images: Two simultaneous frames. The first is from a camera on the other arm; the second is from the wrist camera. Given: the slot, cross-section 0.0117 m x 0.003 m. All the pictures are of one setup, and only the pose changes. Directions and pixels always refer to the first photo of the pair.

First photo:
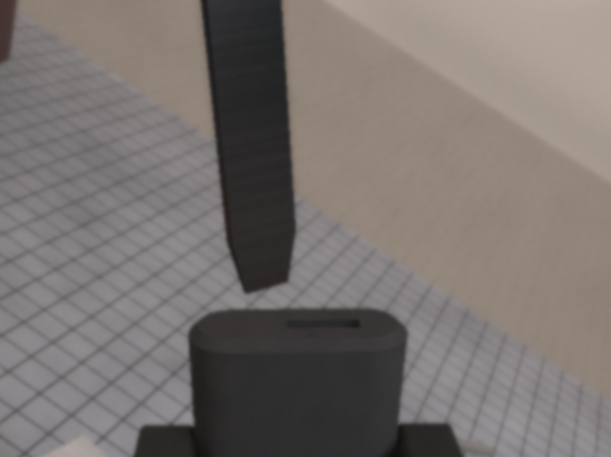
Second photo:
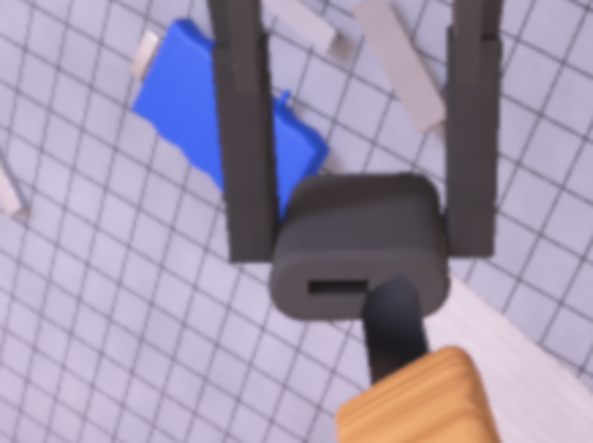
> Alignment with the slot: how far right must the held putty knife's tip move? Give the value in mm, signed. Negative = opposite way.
8.9
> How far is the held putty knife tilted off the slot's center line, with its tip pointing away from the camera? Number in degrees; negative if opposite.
-3
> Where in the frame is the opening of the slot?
[322, 323]
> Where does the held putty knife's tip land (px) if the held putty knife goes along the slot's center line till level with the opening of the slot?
[266, 332]

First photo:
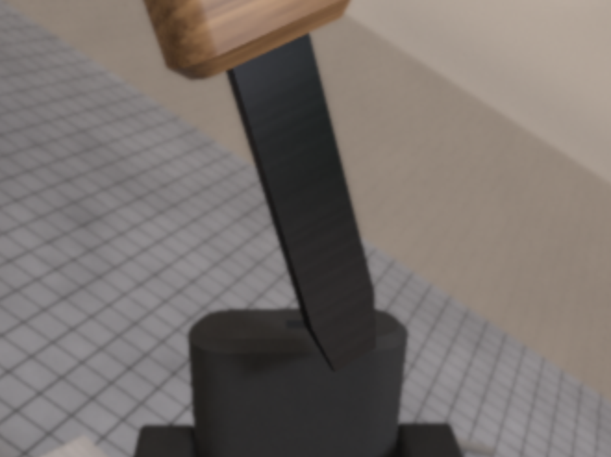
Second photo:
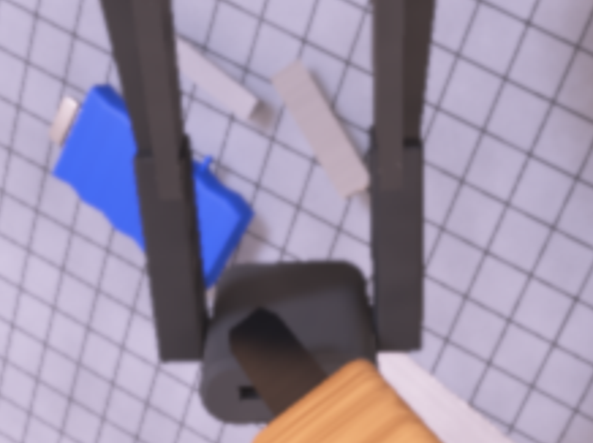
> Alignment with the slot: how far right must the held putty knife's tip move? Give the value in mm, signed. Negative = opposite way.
-4.9
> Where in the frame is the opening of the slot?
[322, 323]
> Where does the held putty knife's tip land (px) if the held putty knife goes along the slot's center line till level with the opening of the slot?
[353, 369]

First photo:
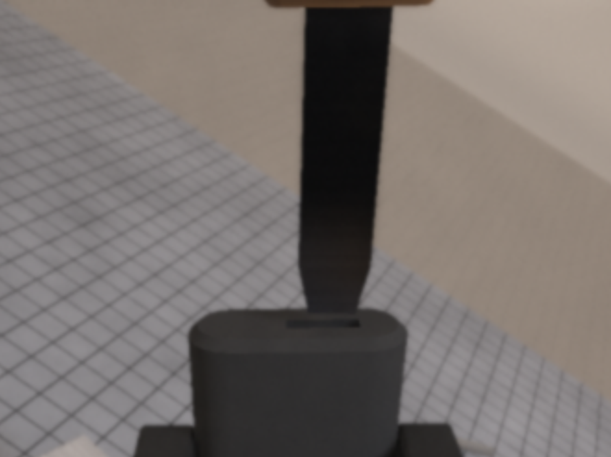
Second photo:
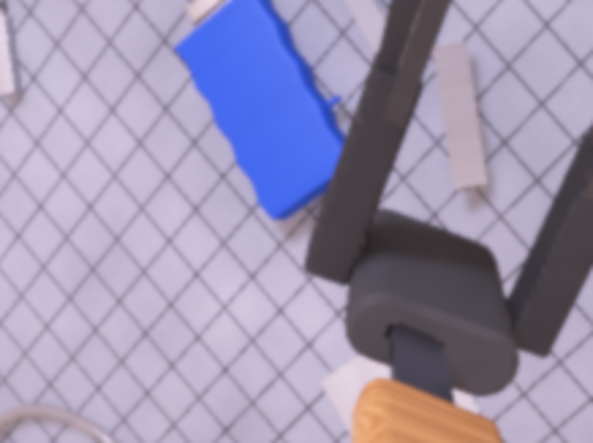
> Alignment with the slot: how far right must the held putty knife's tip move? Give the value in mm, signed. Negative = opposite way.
-1.3
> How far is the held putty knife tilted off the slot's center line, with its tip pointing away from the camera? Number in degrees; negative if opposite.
3
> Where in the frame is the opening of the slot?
[322, 323]
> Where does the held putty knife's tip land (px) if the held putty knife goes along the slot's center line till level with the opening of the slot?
[330, 331]

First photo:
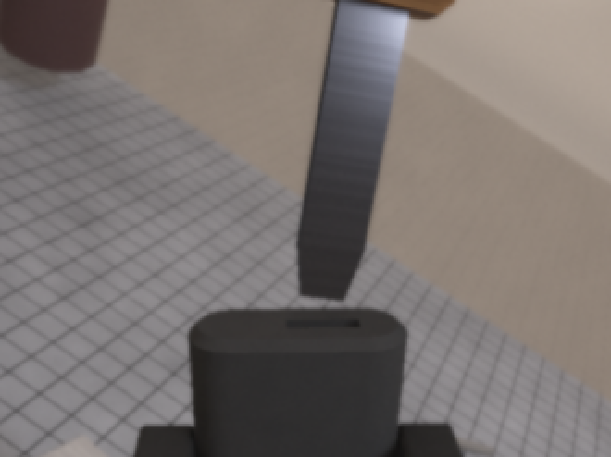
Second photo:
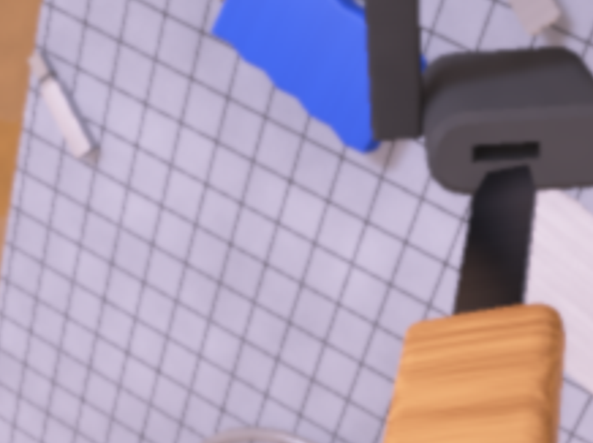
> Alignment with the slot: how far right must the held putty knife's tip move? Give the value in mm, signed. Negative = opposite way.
0.3
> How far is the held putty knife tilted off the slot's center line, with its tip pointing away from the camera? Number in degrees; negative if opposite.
-18
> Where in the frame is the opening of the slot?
[322, 323]
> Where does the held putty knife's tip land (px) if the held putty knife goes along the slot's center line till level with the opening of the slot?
[320, 317]

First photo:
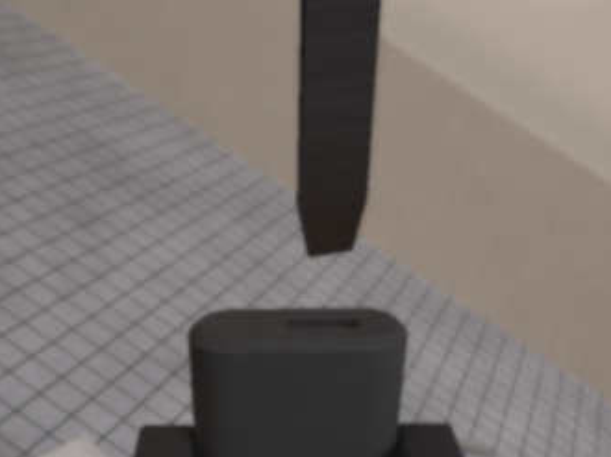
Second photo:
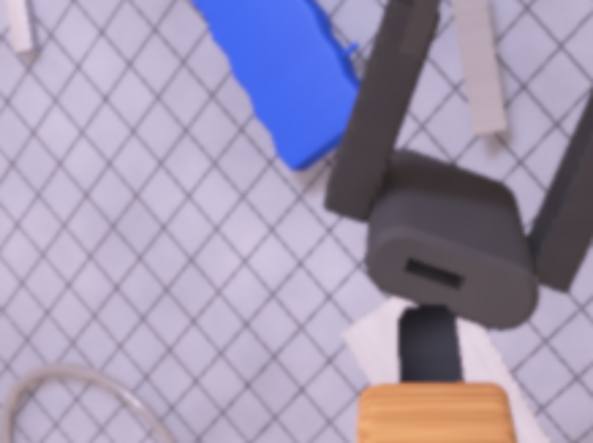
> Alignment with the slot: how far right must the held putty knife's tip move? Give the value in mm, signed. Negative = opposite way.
-0.6
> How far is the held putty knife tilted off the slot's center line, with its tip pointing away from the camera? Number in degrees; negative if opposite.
1
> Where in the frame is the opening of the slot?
[322, 323]
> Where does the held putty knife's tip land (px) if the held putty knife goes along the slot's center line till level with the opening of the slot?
[327, 315]
